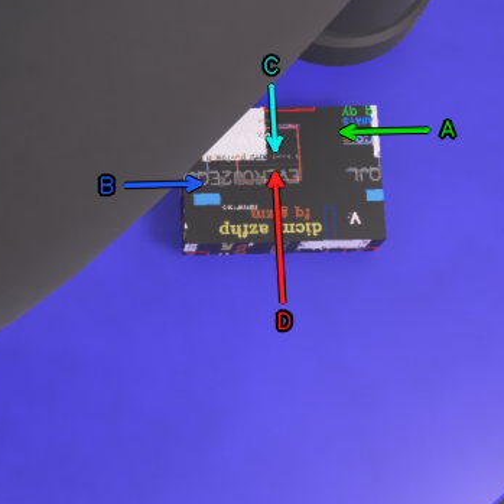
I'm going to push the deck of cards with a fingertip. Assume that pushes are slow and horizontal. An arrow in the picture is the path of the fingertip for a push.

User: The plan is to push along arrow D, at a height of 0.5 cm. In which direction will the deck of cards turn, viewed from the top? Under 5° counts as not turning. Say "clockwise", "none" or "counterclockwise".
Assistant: none

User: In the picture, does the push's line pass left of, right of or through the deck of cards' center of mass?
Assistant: Through it

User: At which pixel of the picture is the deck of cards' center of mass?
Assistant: (278, 181)

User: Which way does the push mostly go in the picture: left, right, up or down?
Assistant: up

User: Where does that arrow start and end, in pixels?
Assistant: From (282, 301) to (275, 174)
